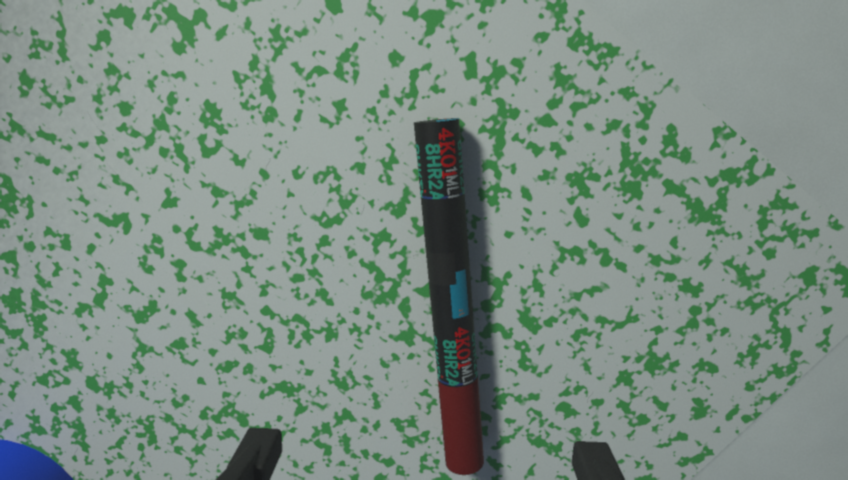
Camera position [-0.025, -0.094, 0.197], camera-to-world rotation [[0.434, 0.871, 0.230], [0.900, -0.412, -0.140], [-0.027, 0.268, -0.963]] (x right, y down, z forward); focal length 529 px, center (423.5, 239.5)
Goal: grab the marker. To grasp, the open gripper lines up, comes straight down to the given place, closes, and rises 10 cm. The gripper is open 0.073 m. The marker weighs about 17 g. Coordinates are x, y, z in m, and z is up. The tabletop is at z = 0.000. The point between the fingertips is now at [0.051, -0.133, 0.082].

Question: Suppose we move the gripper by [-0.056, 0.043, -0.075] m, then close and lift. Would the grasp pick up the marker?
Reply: Yes.

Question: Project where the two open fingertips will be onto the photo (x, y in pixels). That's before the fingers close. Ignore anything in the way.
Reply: [368, 139] and [574, 145]
